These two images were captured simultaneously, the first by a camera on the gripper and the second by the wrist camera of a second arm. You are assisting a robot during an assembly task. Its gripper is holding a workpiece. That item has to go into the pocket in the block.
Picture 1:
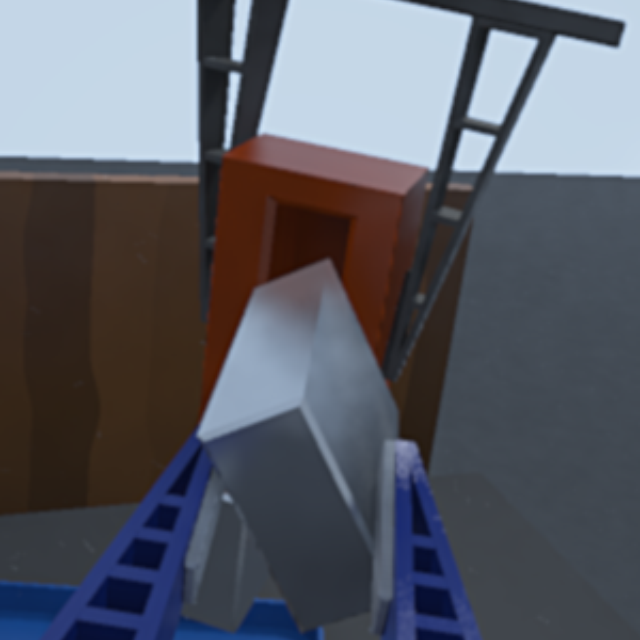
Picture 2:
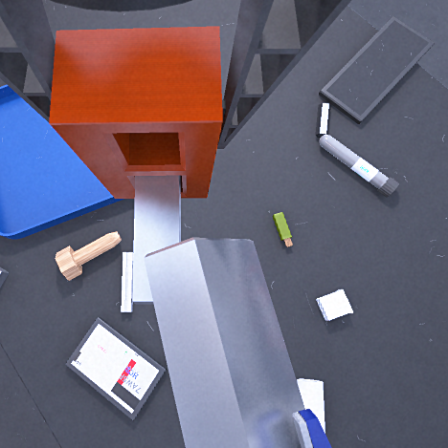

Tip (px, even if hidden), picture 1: (327, 348)
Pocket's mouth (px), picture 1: (301, 288)
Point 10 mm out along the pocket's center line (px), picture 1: (288, 301)
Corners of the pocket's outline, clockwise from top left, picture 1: (273, 204), (349, 221), (327, 368), (256, 349)
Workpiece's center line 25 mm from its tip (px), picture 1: (321, 392)
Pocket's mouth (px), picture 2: (149, 154)
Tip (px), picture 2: (202, 245)
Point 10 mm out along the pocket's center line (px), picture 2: (149, 182)
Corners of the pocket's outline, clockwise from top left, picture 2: (109, 135), (177, 134), (180, 169), (128, 170)
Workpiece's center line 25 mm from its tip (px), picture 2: (223, 324)
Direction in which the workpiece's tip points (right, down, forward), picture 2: [-0.24, -0.91, 0.34]
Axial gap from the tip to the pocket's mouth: 31.9 mm
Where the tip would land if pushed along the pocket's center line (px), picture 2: (200, 153)
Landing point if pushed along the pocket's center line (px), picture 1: (364, 301)
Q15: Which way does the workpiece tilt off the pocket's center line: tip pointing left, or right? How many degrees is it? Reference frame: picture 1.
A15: 14° left
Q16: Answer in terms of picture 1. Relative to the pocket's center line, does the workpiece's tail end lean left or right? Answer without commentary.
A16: Right
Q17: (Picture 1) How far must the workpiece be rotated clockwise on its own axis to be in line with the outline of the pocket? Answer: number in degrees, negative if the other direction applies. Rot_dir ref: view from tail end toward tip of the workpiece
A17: 32
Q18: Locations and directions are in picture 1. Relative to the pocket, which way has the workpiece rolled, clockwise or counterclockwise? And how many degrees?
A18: 32° counterclockwise
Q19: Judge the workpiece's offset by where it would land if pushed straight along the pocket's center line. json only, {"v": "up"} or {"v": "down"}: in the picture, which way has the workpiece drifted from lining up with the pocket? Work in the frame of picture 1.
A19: {"v": "down"}
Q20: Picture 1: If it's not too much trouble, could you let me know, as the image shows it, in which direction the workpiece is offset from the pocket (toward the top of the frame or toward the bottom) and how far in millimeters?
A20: Toward the bottom of the frame, 1.6 mm
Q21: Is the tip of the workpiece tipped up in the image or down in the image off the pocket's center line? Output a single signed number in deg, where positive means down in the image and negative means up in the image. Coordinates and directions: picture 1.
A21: 2
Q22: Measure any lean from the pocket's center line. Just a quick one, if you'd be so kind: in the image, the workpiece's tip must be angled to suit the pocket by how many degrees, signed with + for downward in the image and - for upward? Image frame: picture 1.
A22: -2°
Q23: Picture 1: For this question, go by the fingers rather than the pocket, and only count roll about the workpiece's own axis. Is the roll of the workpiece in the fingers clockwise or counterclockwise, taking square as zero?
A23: Counterclockwise
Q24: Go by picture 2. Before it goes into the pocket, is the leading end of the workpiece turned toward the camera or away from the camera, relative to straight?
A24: away
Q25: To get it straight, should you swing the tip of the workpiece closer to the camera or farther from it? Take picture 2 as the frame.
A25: closer
